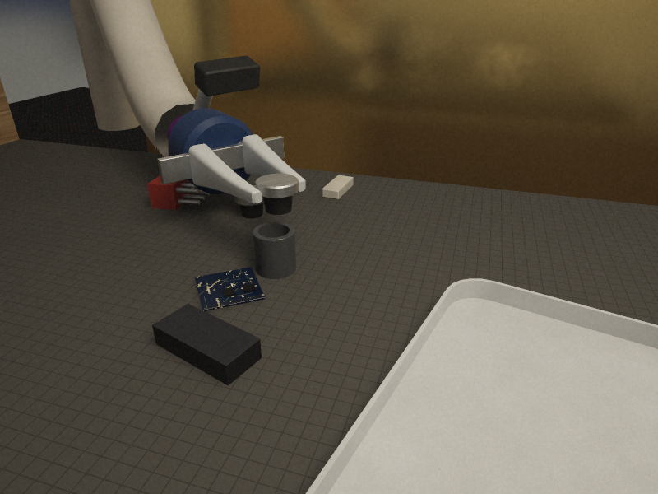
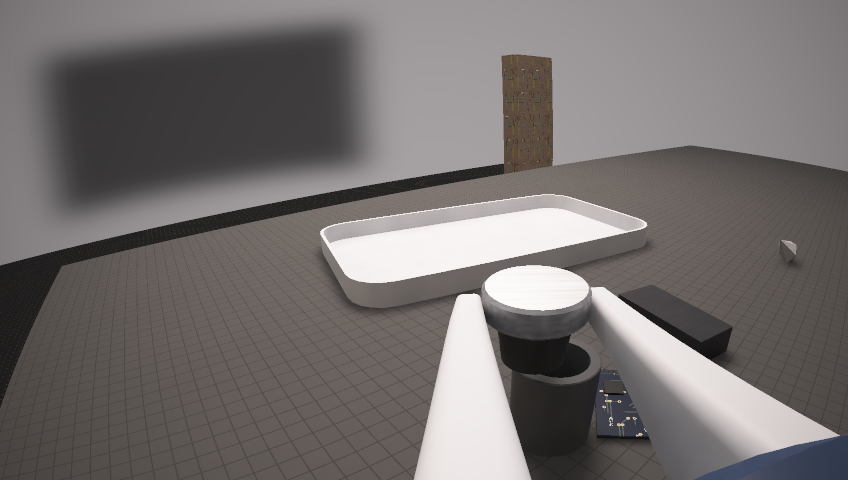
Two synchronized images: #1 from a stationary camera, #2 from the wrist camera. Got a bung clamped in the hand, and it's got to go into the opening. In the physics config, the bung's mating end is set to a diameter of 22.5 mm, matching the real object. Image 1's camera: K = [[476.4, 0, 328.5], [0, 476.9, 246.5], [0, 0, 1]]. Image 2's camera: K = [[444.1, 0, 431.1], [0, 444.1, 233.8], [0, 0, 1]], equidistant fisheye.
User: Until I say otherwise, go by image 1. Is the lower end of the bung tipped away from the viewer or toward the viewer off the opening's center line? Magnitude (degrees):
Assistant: toward, 1 degree
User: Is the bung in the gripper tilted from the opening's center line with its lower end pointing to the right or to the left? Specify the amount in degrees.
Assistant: 0 degrees
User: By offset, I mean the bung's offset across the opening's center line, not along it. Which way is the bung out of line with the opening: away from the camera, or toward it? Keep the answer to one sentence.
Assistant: It is out of line away from the camera.
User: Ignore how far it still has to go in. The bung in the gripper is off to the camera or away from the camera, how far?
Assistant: Away from the camera, 15.7 mm.
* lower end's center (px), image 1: [278, 209]
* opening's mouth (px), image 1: [273, 230]
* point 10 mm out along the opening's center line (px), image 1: [273, 218]
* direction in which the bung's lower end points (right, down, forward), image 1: [0.01, 0.89, 0.46]
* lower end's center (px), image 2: [532, 355]
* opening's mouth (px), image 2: [557, 358]
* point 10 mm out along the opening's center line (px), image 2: [559, 333]
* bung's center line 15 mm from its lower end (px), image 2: [535, 313]
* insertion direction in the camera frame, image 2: [0.04, 0.95, 0.30]
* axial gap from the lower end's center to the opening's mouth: 9.4 mm
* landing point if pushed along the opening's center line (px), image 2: [530, 380]
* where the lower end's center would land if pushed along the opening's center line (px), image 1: [279, 221]
